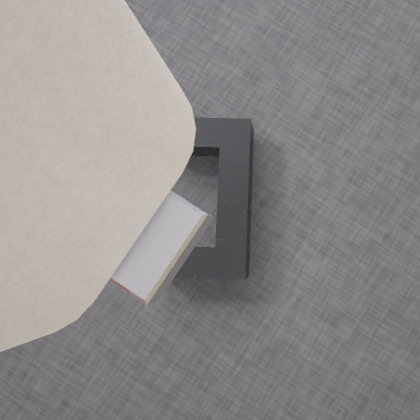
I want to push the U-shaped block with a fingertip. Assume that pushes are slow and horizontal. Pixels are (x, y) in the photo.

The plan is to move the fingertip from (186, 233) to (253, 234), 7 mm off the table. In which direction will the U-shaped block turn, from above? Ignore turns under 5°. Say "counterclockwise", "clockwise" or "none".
counterclockwise
